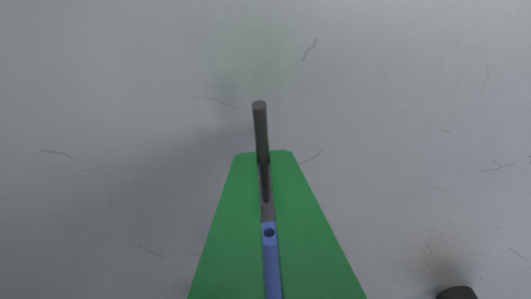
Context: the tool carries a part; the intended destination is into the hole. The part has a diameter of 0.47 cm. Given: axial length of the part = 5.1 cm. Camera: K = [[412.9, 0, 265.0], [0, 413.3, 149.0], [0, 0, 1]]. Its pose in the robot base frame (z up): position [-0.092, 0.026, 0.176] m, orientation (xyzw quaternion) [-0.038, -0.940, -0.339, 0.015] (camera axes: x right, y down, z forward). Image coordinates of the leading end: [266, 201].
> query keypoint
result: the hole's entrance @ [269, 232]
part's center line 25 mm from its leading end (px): [263, 160]
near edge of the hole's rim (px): [269, 237]
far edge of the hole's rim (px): [268, 228]
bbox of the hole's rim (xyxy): [263, 228, 274, 237]
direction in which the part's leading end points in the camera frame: [0.05, 0.68, 0.73]
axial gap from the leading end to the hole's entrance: 1.9 cm
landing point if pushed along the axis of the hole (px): [269, 231]
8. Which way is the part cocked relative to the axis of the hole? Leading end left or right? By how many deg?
0°
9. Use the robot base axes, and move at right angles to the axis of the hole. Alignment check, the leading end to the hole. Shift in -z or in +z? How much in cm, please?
0.1 cm +z
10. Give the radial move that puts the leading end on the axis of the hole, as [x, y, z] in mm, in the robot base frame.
[0.0, 0.0, 0.7]
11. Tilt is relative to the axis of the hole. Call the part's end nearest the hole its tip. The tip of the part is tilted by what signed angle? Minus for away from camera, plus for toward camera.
-7°
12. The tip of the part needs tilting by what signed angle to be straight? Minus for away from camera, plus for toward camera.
+7°
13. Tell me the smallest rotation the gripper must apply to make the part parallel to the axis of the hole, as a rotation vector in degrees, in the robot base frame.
[7, 0, 0]
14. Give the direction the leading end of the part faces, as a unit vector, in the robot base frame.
[0.01, 0.99, -0.13]
